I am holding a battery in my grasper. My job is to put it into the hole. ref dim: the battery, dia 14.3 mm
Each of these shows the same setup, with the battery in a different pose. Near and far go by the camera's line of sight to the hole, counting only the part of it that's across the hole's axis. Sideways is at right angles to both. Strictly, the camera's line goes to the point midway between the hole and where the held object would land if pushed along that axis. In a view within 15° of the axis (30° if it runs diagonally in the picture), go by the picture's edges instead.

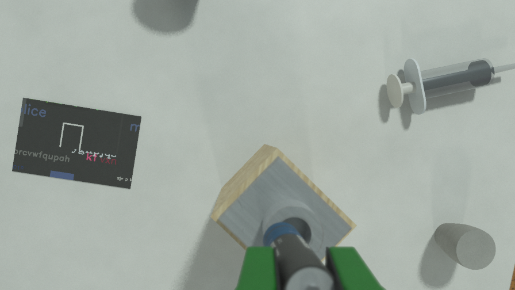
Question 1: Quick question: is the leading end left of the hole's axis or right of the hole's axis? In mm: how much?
5.6 mm left

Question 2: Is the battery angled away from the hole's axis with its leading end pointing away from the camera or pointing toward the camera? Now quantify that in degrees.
1 deg toward

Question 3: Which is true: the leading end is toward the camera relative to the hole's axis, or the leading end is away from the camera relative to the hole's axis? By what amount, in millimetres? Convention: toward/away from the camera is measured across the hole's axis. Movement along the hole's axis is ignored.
3.9 mm toward
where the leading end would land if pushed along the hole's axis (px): (278,232)

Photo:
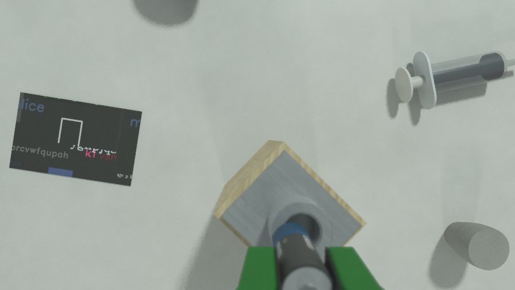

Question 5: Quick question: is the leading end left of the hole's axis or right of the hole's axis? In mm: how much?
5.2 mm left

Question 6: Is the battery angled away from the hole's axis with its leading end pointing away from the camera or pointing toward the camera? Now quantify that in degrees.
1 deg away
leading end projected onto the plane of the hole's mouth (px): (289,238)

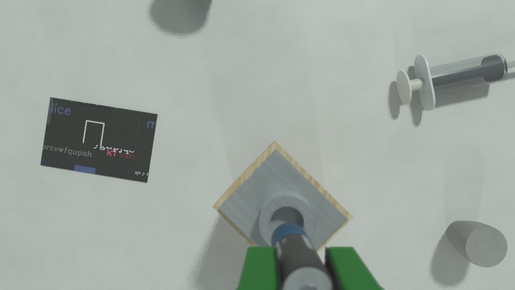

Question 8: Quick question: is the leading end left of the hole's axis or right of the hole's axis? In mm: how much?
0.0 mm

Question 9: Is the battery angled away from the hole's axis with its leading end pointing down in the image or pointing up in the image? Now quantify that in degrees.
0 deg

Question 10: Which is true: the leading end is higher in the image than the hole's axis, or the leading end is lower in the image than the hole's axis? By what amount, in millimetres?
2.2 mm lower
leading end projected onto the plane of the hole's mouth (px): (287,228)

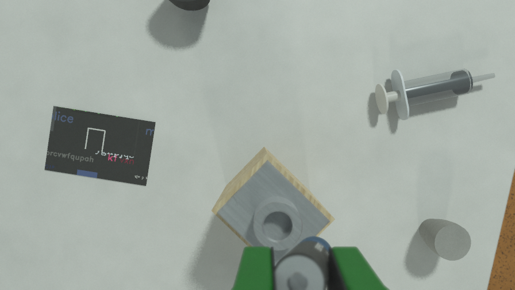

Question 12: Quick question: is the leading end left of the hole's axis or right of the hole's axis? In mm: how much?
11.5 mm right

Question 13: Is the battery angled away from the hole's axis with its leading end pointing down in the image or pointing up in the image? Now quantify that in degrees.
10 deg down

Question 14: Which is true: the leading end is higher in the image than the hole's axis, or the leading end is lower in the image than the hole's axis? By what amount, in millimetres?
0.5 mm higher
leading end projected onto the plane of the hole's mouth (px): (300,225)

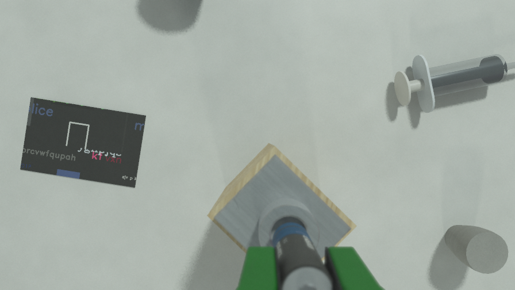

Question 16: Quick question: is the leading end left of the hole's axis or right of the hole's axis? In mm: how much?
0.0 mm

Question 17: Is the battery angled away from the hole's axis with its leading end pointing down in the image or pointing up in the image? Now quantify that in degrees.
0 deg

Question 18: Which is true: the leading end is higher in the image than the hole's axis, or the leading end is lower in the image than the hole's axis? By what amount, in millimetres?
0.1 mm lower
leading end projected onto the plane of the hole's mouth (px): (289,235)

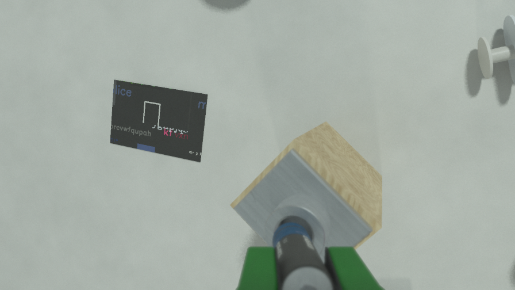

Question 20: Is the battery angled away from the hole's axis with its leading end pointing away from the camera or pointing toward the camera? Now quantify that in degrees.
15 deg away

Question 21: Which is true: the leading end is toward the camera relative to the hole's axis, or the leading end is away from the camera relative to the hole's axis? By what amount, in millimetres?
0.1 mm away
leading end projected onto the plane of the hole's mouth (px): (293,235)

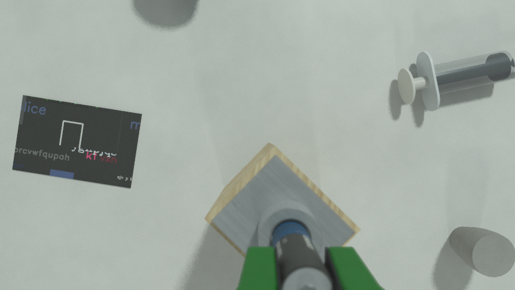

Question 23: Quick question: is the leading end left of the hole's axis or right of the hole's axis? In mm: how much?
0.0 mm

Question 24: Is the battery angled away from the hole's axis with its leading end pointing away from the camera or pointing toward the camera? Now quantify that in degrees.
0 deg
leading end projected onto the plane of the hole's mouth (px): (290,239)

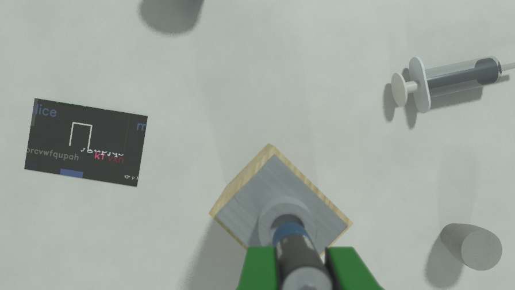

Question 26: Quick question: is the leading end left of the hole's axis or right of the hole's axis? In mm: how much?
0.0 mm

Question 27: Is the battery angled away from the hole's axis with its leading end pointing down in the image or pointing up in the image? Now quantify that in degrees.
0 deg

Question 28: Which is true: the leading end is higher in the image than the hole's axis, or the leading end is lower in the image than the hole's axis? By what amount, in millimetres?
0.0 mm
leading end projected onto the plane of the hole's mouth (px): (287,231)
